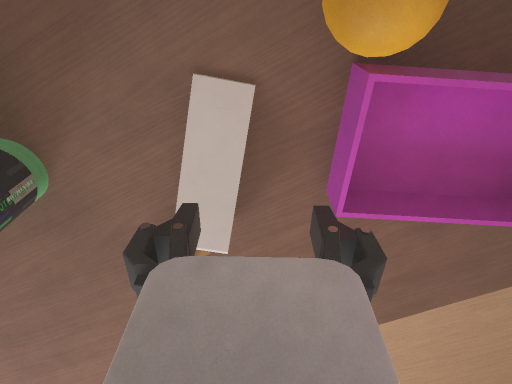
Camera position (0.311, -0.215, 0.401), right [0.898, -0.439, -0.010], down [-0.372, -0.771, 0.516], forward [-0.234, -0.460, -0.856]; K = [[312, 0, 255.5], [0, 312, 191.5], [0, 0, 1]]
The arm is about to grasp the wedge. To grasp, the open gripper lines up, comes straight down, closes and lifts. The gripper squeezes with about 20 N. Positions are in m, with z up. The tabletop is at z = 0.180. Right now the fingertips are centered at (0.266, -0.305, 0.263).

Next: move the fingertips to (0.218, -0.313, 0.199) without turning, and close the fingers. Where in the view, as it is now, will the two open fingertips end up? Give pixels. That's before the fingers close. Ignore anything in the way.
(165, 198) and (244, 200)

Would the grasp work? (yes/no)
yes

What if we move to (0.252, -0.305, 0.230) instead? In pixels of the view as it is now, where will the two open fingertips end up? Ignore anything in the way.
(190, 195) and (284, 197)

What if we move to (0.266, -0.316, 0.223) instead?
(217, 195) and (308, 197)

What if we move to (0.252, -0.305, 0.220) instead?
(192, 187) and (283, 189)

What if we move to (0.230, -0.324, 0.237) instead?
(174, 235) and (265, 237)
